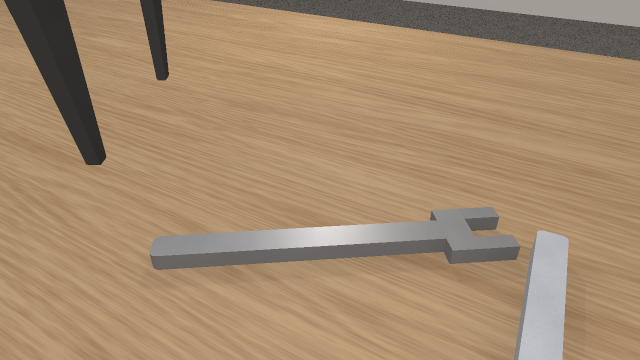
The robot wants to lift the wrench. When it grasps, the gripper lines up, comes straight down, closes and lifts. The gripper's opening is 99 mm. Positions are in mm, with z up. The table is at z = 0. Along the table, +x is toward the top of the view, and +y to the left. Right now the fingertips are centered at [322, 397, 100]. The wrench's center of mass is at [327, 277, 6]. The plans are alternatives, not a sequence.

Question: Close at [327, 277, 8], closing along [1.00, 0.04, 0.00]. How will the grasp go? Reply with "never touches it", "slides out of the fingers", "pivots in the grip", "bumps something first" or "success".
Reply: success

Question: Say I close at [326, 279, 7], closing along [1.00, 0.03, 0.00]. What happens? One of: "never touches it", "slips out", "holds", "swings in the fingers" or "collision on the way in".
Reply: holds

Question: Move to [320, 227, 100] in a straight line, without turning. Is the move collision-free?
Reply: Yes.
